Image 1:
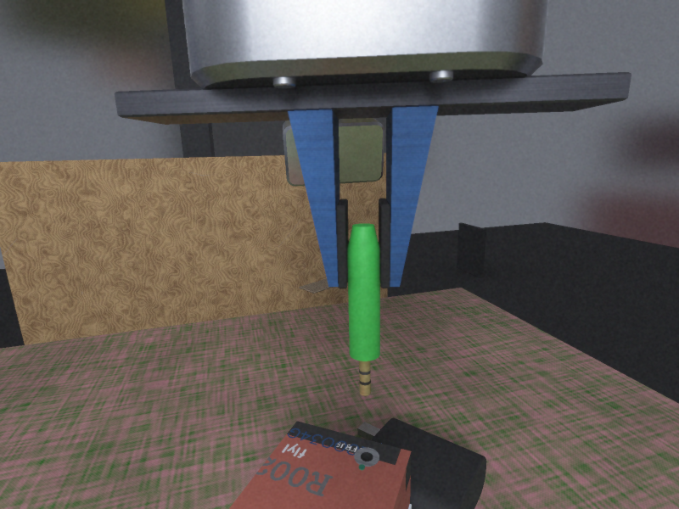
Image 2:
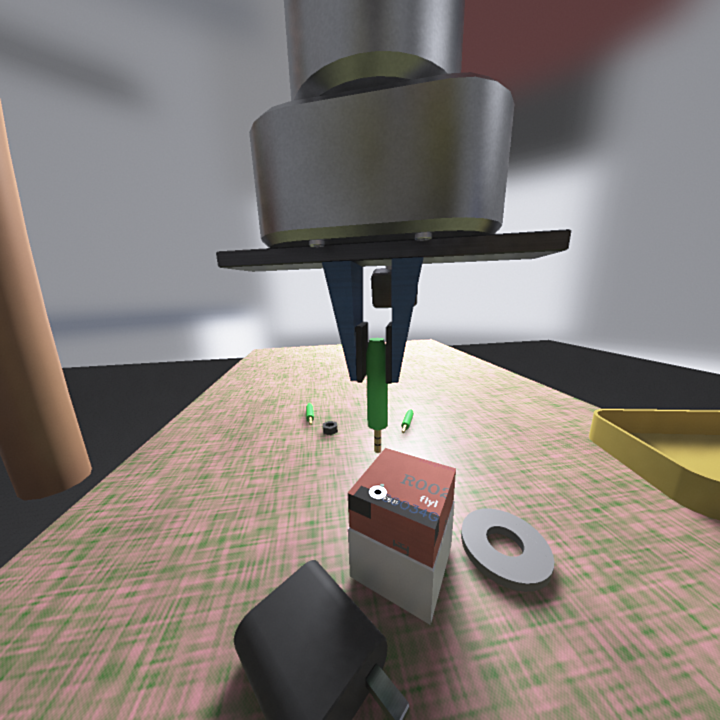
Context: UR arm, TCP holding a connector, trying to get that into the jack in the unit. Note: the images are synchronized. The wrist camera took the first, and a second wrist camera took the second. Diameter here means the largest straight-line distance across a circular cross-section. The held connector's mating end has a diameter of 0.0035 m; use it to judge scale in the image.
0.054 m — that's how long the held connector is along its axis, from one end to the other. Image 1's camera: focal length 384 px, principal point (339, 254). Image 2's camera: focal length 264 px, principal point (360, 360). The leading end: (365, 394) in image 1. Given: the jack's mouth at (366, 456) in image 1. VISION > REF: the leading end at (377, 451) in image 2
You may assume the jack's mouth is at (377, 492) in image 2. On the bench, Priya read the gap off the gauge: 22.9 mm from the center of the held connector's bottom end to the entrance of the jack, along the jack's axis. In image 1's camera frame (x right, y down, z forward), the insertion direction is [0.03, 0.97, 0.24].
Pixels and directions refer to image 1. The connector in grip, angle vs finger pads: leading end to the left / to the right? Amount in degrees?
0°

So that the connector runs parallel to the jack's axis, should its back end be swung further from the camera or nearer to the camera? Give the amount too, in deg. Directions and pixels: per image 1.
1° nearer
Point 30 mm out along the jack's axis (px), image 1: (366, 375)
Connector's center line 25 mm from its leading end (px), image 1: (364, 320)
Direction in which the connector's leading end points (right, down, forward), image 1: [0.03, 0.97, 0.23]
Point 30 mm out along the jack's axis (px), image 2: (377, 437)
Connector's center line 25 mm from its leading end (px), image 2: (377, 402)
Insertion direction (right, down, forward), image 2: [0.03, 0.97, 0.25]
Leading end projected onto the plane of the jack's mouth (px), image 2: (378, 493)
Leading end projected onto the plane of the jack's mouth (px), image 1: (365, 455)
